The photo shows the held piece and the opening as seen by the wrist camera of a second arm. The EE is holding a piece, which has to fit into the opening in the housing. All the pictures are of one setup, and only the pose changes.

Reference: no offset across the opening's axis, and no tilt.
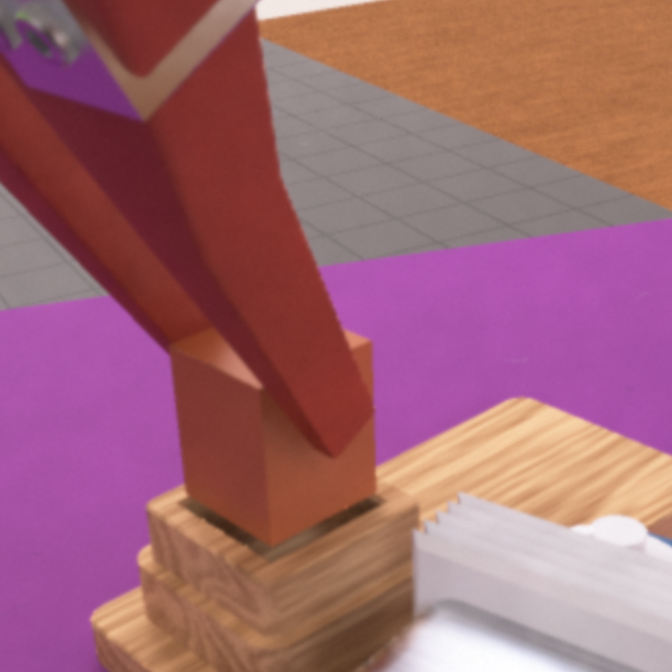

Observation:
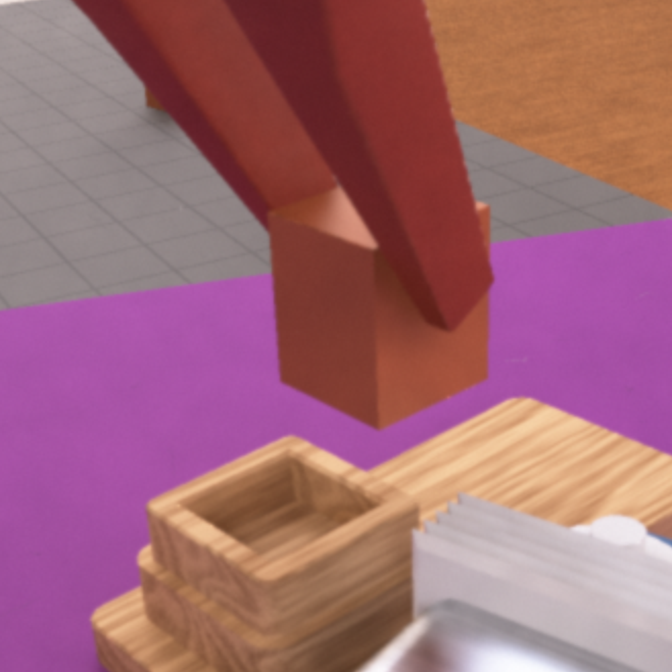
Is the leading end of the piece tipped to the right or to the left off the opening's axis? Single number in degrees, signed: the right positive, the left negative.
0
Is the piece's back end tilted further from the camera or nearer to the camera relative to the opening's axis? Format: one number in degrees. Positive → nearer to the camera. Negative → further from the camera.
0
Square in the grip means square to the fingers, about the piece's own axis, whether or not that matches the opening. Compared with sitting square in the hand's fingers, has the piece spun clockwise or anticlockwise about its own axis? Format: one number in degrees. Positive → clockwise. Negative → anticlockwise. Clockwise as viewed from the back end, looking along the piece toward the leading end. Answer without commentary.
0
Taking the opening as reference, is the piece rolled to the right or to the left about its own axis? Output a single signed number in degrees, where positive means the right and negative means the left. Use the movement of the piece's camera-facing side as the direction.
-1
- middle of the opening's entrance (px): (281, 502)
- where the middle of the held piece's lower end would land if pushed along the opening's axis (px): (386, 513)

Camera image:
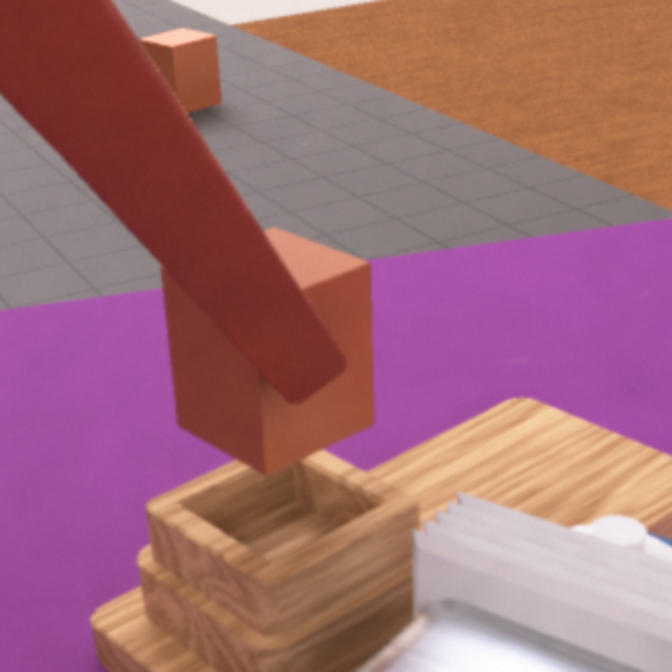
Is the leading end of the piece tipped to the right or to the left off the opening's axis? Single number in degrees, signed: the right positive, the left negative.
0
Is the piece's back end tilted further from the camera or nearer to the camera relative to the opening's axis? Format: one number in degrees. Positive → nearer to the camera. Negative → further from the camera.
0
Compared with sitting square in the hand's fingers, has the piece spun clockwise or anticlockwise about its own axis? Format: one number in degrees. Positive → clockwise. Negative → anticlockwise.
-26
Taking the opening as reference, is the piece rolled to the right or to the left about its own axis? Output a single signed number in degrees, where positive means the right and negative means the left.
0
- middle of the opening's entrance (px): (281, 502)
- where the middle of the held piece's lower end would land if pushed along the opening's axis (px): (281, 503)

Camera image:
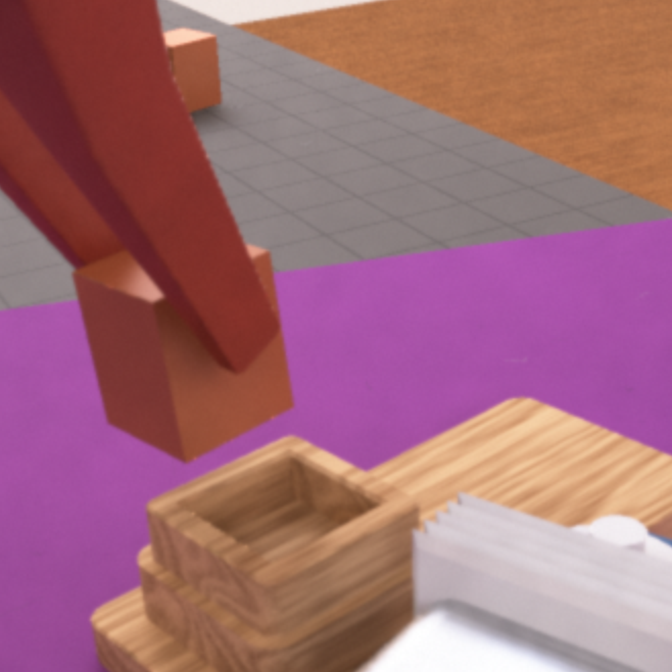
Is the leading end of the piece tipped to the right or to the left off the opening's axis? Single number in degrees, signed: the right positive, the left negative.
5
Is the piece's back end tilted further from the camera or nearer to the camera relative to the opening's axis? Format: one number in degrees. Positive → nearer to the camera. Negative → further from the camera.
-1
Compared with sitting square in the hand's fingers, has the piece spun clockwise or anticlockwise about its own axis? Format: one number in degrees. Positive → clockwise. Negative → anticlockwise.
0
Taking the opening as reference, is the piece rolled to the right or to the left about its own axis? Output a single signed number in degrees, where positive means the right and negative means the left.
0
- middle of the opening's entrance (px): (281, 502)
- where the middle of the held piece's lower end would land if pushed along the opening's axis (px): (207, 482)

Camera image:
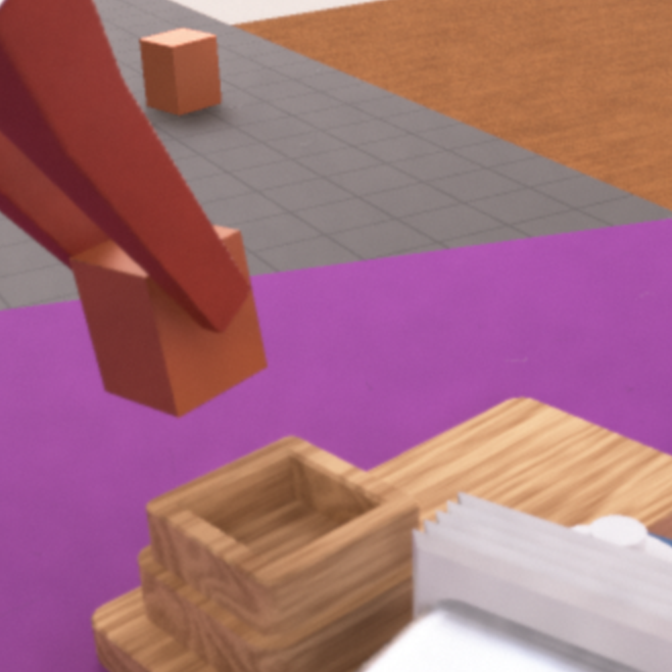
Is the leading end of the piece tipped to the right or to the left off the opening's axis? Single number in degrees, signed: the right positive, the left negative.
6
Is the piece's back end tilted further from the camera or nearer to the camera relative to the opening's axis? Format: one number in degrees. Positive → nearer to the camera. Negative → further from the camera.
-1
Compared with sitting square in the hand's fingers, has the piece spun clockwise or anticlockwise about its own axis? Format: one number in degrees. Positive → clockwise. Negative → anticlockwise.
0
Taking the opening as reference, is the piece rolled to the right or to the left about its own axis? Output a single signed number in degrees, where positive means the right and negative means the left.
4
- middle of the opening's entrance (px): (281, 502)
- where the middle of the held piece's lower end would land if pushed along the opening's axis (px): (187, 397)
